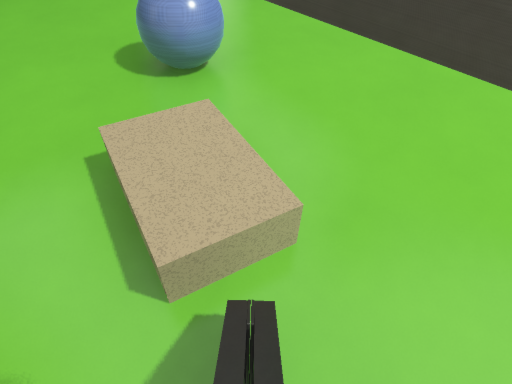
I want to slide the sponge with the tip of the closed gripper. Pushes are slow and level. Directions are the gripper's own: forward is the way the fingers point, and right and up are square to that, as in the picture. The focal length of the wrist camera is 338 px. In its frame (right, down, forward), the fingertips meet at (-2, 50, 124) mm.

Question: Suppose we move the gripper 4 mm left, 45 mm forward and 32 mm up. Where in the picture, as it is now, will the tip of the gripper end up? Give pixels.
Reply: (245, 213)

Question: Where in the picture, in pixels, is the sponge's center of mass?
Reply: (192, 182)

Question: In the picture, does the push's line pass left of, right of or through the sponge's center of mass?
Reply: Right of it

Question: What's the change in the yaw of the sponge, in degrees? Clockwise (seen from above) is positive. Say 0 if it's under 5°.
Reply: -12

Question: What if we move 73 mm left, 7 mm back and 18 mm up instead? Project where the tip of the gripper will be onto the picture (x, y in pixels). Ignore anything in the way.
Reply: (33, 284)

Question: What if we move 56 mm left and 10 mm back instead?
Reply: (84, 339)
